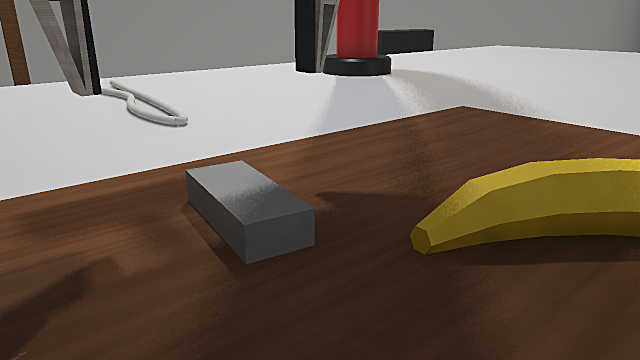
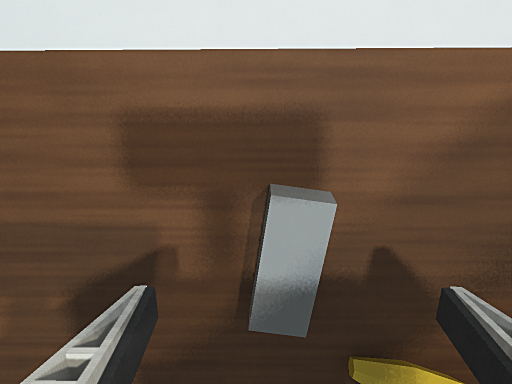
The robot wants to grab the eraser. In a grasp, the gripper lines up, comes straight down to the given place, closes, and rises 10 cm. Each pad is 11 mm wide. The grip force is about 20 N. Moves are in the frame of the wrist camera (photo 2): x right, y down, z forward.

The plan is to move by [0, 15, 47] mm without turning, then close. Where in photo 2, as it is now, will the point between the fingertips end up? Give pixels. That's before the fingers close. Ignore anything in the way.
[282, 304]

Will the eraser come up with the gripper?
Yes.
